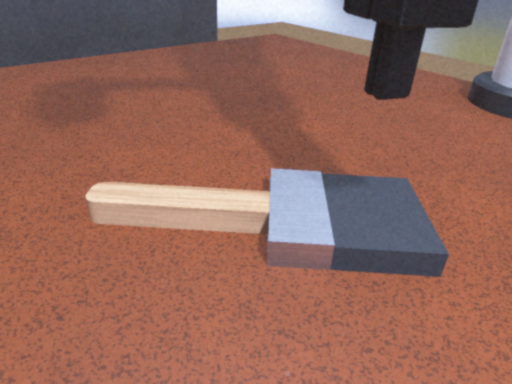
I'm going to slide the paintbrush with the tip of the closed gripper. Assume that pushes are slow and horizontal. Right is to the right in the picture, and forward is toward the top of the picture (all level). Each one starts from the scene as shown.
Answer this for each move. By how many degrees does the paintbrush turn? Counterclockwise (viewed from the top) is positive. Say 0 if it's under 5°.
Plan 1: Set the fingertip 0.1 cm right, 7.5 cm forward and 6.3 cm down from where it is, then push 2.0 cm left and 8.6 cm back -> -27
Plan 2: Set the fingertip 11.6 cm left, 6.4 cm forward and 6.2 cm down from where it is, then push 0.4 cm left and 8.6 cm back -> 24
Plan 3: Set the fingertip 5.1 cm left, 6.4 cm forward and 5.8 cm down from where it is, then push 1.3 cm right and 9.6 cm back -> 42
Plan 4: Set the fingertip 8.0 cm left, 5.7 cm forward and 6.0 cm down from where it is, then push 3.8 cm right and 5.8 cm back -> 22
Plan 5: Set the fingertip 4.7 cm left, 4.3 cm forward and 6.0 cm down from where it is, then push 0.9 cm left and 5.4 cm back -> 29
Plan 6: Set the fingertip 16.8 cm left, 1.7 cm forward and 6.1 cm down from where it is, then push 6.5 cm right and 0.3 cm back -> 0
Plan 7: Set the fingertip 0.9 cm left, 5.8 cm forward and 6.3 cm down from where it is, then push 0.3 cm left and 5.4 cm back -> -23
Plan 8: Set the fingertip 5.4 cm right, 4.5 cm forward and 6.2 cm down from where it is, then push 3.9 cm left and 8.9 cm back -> -15
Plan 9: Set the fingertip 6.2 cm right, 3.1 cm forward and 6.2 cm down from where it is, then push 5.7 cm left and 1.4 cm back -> 0
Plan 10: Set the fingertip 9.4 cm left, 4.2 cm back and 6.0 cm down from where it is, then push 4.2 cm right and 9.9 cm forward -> -44
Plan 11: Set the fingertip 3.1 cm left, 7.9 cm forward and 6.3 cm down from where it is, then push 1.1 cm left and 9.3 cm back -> 40
